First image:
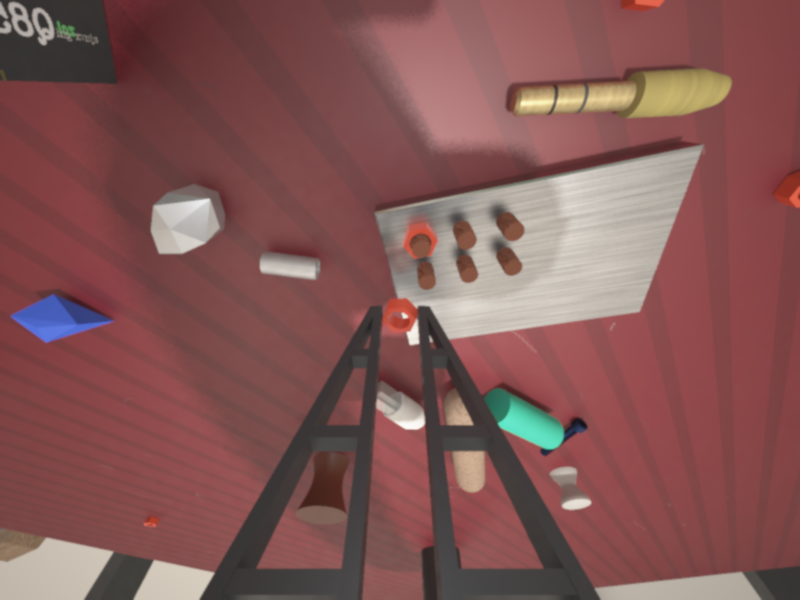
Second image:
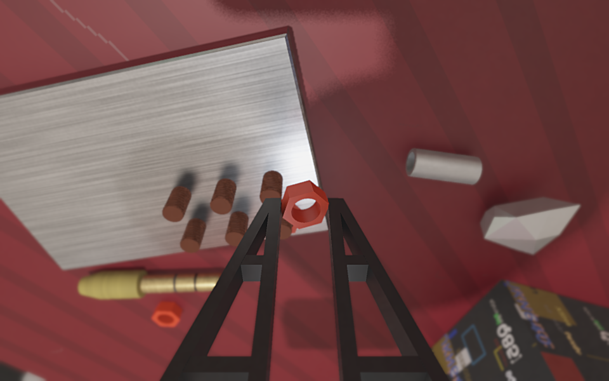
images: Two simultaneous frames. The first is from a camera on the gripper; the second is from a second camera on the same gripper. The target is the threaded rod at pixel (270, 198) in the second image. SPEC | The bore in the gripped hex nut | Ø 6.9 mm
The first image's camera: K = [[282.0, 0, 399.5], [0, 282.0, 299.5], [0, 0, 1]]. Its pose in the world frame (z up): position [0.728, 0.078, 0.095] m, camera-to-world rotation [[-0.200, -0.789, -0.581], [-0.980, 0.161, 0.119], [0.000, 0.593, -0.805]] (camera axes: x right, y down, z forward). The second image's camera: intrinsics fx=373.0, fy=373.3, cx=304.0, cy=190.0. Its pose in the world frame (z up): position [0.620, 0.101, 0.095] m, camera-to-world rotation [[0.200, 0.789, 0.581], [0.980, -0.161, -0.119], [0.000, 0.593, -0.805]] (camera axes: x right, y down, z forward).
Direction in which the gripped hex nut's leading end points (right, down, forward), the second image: [-0.17, -0.57, 0.81]
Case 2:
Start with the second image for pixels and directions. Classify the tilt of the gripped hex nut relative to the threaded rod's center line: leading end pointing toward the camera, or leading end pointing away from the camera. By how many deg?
Away, 2°
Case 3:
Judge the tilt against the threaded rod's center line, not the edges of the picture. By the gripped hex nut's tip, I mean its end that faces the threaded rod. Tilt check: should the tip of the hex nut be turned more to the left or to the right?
right
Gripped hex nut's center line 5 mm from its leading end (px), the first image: (398, 320)
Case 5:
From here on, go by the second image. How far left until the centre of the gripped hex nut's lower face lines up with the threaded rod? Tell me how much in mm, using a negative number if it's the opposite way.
7.9
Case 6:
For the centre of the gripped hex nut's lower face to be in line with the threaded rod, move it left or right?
Left
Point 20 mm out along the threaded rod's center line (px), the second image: (263, 254)
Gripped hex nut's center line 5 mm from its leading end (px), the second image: (306, 210)
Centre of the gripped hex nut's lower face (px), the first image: (401, 310)
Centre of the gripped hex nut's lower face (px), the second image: (302, 197)
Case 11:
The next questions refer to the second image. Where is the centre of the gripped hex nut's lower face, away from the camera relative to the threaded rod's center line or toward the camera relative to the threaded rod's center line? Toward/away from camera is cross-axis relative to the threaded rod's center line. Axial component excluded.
Toward
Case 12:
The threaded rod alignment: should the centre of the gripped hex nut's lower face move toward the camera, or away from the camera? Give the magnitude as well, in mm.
Away, 6.3 mm
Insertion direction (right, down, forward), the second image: [0.00, -0.59, 0.81]
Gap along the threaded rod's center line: 7.1 mm
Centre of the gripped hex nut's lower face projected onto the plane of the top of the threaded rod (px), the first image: (401, 297)
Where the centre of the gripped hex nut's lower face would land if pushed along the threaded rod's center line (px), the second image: (302, 180)
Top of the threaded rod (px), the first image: (427, 283)
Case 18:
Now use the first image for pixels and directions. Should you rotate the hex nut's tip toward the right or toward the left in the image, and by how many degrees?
Toward the left, 10°
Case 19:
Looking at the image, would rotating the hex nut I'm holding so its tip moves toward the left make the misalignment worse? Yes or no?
No
